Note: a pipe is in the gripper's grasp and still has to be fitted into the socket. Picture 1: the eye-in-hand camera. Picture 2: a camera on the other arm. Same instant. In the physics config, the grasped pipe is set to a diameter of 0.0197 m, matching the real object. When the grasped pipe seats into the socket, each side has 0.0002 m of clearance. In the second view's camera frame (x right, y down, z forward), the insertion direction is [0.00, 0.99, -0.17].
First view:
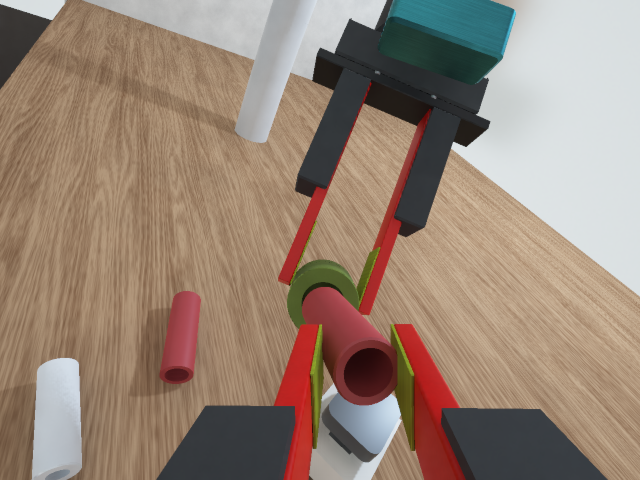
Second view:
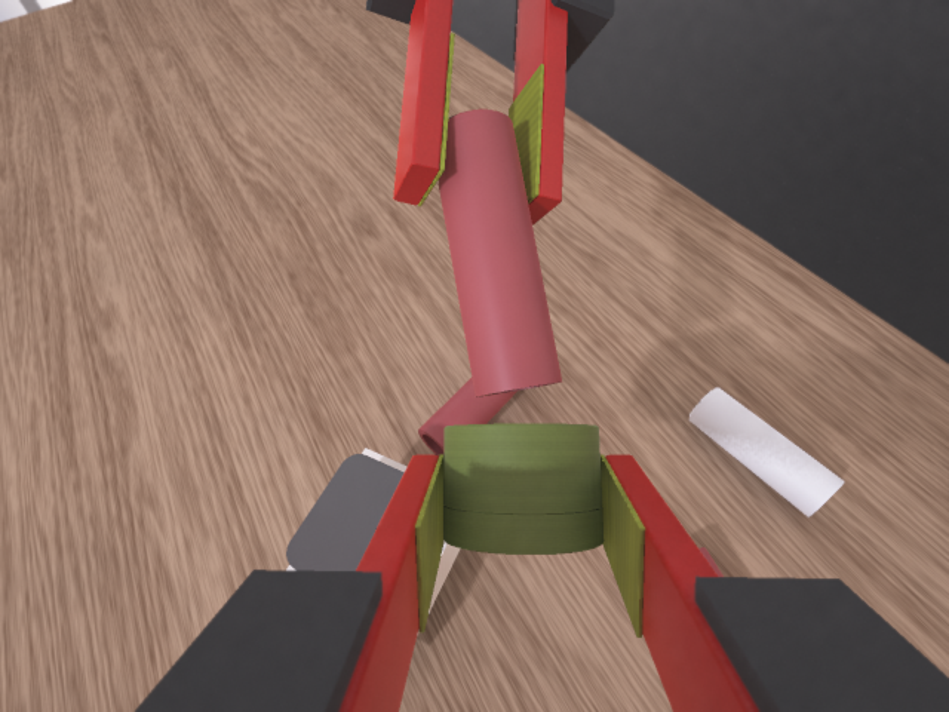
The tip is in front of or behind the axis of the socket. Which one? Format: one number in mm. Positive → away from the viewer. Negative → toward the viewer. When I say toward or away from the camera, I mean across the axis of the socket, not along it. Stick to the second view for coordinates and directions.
-0.1
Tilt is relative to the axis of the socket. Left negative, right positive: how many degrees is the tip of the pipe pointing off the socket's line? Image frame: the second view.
9°
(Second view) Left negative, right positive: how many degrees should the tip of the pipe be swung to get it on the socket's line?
-9°
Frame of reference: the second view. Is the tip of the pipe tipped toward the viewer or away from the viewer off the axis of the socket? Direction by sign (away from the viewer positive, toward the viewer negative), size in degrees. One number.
5
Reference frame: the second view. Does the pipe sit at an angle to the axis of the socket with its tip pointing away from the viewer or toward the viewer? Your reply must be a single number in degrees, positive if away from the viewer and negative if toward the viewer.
5
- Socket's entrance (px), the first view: (323, 303)
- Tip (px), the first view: (323, 308)
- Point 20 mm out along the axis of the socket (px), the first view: (323, 316)
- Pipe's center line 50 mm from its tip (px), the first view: (356, 355)
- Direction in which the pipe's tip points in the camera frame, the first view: [-0.17, -0.10, 0.98]
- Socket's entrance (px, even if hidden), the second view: (520, 426)
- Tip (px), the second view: (518, 389)
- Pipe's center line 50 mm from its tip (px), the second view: (480, 179)
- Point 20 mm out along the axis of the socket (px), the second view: (518, 338)
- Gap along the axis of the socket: 8.2 mm
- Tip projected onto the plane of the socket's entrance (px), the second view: (519, 426)
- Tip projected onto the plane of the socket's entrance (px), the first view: (323, 303)
